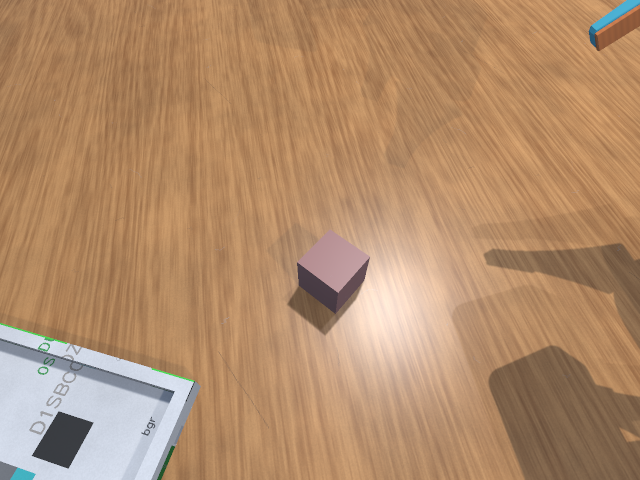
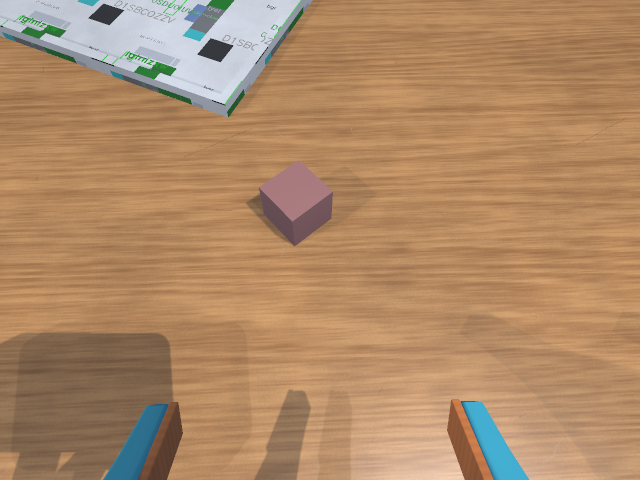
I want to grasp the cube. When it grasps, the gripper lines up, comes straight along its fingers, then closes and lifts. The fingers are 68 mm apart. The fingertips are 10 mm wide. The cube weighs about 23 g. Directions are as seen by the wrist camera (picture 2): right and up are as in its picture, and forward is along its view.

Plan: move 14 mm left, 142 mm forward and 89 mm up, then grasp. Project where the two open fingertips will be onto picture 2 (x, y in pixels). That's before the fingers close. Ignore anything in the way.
[233, 162] and [353, 162]

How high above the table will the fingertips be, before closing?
34 mm

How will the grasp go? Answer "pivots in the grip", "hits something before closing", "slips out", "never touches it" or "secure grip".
never touches it
